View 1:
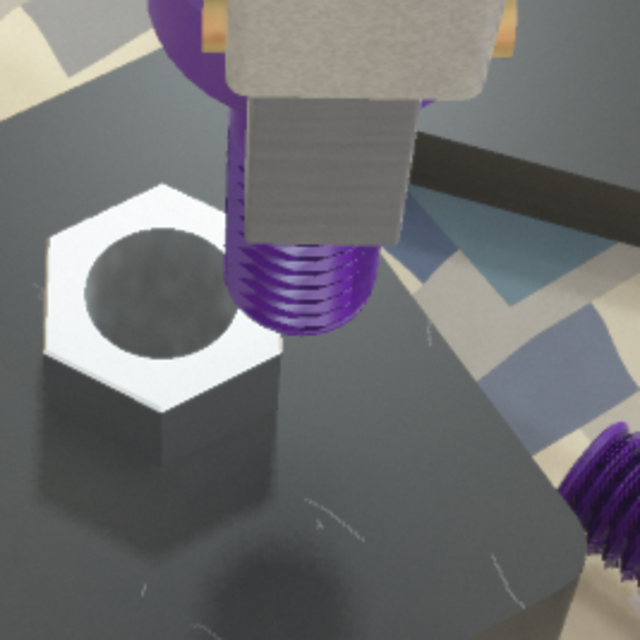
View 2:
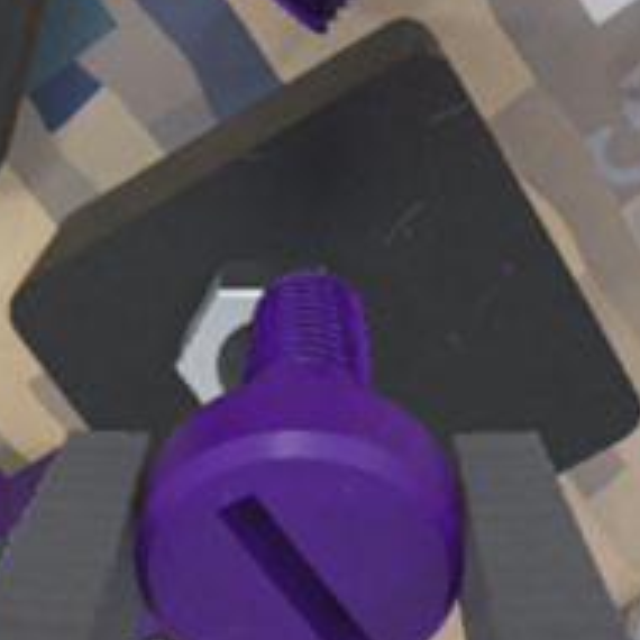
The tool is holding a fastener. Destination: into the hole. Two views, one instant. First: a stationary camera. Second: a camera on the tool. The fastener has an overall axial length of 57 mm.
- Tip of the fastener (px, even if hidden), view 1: [299, 274]
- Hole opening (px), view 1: [162, 292]
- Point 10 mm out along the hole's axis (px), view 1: [161, 241]
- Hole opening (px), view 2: [271, 368]
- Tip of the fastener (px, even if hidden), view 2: [308, 321]
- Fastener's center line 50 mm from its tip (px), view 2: [300, 537]
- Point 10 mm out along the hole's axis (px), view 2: [267, 399]
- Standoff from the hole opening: 13.6 mm
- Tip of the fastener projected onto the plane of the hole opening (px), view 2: [310, 282]
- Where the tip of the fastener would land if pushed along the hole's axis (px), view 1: [293, 343]

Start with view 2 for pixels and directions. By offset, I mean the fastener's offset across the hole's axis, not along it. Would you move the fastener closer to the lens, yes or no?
No

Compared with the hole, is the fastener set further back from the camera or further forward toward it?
Further forward

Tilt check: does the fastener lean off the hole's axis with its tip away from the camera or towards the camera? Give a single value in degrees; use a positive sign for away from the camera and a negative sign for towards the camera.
0.0

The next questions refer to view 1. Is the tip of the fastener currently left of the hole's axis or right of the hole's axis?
Right

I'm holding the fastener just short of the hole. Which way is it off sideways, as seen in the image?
Right.

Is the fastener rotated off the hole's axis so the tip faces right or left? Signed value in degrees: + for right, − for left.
0.0
